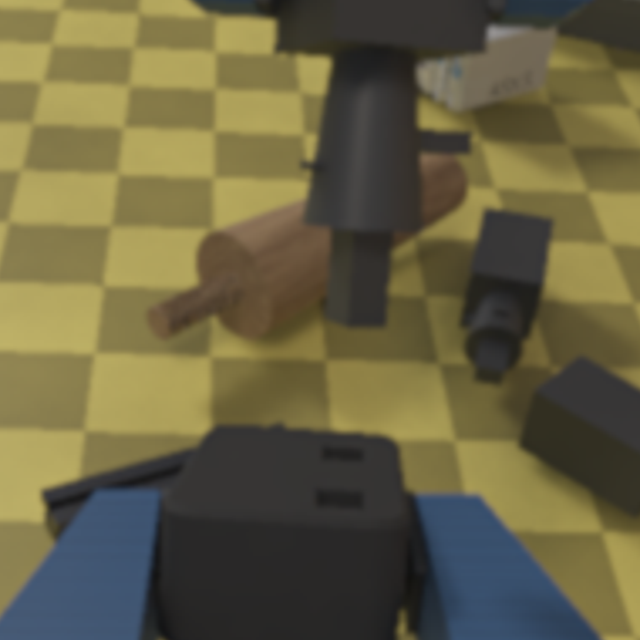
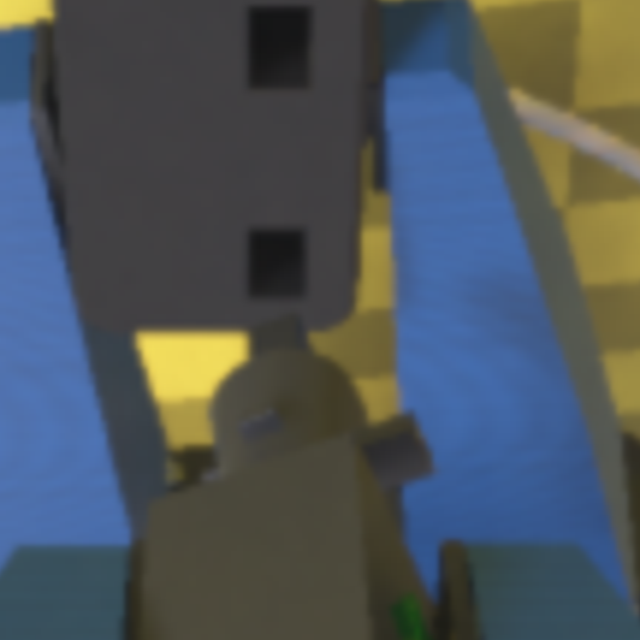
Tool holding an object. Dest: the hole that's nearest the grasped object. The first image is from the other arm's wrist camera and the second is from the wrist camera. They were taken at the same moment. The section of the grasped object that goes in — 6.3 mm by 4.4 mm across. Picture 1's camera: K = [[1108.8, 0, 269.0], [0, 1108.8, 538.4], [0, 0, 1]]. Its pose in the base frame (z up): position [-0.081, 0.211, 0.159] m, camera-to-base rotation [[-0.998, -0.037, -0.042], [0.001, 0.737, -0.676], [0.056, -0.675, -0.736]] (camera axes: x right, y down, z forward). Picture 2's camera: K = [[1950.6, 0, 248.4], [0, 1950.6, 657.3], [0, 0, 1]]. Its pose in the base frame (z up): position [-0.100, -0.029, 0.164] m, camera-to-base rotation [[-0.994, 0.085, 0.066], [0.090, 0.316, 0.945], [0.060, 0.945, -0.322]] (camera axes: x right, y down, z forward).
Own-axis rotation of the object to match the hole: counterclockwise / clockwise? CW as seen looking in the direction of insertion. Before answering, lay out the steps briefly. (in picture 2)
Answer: Across its leading end, its midline runs from (261, 358) to (311, 340)
Matched to the hole, that would run from (259, 349) to (312, 349)
So it's rolled about 23° counterclockwise
Answer: clockwise

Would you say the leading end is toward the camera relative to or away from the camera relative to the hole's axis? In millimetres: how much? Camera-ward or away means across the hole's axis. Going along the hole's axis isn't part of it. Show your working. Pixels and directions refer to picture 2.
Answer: Picture 2: leading end at (286, 349), hole at (278, 264)
Picture 1: leading end at (355, 323), hole at (340, 498)
Let g be the gap along the axis, d the offset away from picture 2's camera, and s the offset to the right in picture 2
s ≈ 0.4 mm
In picture 2 it looks 6.9 mm out along the axis: 0.51 g + 0.86 d = 6.9
In picture 1 it looks 18.5 mm out along the axis: 0.96 g - 0.28 d + 0.01 s = 18.5
Solving: g = 18.4 mm, d = -2.9 mm
Answer: toward, 2.9 mm

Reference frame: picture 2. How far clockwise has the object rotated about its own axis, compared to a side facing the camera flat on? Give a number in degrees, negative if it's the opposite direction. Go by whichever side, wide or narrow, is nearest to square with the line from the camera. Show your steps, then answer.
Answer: Across its leading end, its midline runs from (261, 358) to (311, 340)
Square to the camera, that would run from (259, 350) to (312, 348)
So it's rolled about 20° counterclockwise
Answer: -20

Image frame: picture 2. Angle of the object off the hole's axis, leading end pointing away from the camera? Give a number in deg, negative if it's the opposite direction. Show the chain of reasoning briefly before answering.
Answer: If it were straight, the object would be seen about 33° from end-on
It's seen about 33° from end-on
Its back end leans 33 - 33 = 0°
Answer: 0
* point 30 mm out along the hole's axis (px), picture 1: (360, 211)
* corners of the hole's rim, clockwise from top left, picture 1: (317, 487), (364, 490), (364, 509), (314, 505)
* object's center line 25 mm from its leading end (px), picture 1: (373, 69)
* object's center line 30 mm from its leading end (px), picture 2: (295, 585)
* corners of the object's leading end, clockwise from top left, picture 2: (246, 328), (296, 309), (325, 370), (276, 387)
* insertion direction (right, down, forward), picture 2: [-0.01, -0.67, 0.74]
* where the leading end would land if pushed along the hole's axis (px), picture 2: (281, 234)
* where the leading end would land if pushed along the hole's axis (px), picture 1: (343, 490)
